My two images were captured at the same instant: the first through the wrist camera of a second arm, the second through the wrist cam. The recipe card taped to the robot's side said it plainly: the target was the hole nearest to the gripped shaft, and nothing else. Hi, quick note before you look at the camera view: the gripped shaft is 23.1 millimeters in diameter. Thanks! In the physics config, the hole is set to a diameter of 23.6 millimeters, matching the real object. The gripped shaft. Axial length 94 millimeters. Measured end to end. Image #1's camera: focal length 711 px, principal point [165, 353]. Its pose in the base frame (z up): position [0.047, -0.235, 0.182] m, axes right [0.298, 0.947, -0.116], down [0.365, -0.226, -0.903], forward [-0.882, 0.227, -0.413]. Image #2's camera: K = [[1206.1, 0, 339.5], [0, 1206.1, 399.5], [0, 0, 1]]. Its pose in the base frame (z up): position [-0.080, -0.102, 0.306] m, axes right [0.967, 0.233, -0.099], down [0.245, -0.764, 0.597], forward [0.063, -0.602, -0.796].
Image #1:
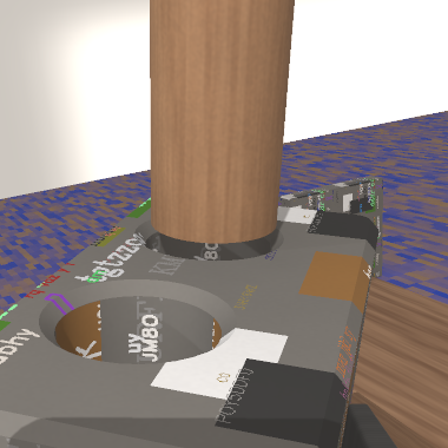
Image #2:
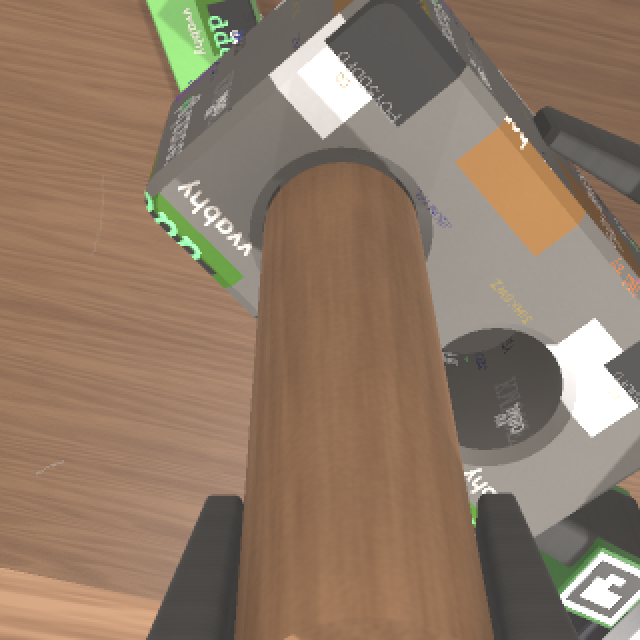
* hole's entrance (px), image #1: [208, 234]
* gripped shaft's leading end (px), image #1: [213, 222]
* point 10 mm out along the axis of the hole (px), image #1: [211, 180]
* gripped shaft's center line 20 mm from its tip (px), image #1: [217, 109]
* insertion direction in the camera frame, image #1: [-0.02, 0.88, 0.47]
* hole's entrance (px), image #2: [341, 235]
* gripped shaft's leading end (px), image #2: [341, 235]
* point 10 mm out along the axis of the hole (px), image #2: [342, 264]
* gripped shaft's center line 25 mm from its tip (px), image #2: [345, 317]
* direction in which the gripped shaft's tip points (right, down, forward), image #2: [-0.02, -0.54, 0.84]
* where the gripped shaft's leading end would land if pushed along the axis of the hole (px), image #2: [341, 229]
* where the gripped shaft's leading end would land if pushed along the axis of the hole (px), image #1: [212, 233]
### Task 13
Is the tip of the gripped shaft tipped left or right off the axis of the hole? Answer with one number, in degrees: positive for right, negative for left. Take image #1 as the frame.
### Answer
1
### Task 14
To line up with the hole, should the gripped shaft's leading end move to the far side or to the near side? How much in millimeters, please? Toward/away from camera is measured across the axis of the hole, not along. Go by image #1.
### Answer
1 mm to the near side
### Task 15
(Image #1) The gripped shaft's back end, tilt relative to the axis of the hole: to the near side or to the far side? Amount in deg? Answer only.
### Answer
0°
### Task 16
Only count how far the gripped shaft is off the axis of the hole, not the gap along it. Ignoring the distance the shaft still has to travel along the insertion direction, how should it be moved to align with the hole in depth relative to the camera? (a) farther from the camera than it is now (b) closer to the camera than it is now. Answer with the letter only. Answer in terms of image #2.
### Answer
a
